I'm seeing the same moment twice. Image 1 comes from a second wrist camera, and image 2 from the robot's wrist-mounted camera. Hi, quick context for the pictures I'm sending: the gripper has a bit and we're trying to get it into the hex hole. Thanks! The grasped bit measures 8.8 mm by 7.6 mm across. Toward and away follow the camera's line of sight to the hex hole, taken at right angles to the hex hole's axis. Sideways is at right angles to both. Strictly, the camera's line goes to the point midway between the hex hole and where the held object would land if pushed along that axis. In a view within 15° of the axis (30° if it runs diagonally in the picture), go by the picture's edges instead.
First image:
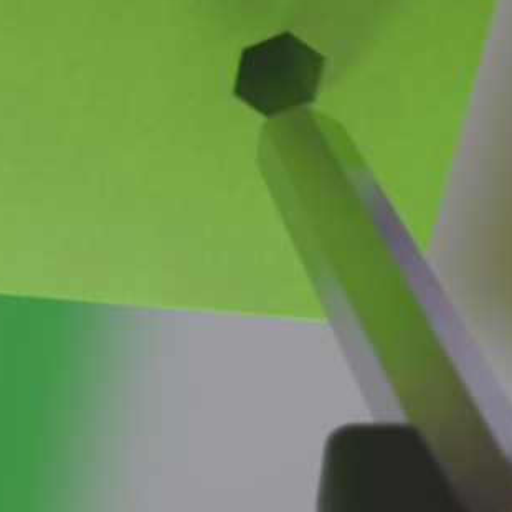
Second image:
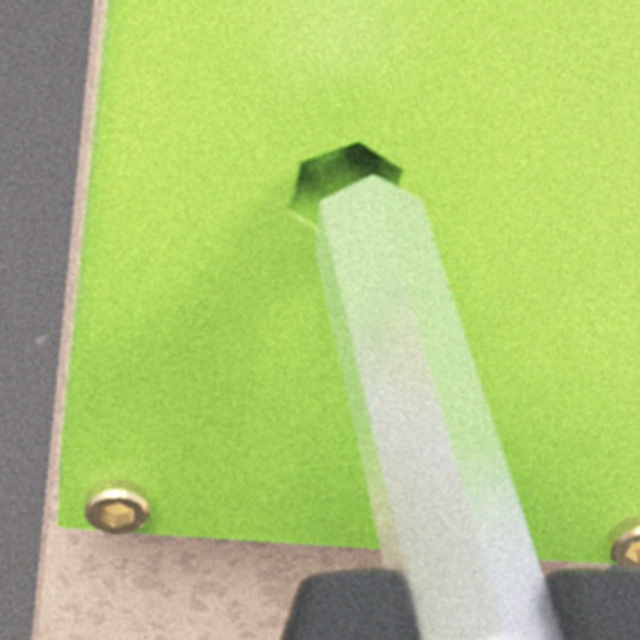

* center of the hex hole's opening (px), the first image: [279, 74]
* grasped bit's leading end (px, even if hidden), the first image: [297, 140]
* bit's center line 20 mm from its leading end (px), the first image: [371, 281]
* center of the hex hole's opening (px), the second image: [346, 192]
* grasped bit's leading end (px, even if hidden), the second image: [366, 220]
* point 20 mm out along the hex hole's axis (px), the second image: [373, 362]
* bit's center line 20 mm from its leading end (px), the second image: [412, 390]
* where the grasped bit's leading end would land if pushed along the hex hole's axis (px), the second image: [355, 160]
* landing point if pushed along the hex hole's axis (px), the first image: [271, 102]
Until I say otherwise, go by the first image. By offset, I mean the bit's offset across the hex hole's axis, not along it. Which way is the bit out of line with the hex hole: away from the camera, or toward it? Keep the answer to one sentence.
It is out of line away from the camera.
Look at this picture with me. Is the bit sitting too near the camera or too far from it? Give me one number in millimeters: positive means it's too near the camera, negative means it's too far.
-2 mm
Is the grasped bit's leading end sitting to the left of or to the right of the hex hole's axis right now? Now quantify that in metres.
0.002 m left
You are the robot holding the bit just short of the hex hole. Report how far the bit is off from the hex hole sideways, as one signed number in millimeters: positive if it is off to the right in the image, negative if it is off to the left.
-2 mm
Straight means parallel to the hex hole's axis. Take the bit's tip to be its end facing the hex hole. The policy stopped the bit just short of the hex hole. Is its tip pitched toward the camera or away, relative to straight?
Its tip is pitched toward the camera.
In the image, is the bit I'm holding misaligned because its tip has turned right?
Yes
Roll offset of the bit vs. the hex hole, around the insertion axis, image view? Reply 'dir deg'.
ccw 6
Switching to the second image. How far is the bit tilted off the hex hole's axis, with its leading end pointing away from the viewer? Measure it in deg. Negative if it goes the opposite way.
4
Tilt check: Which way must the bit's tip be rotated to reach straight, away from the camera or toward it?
The tip must be rotated 4° toward the camera.
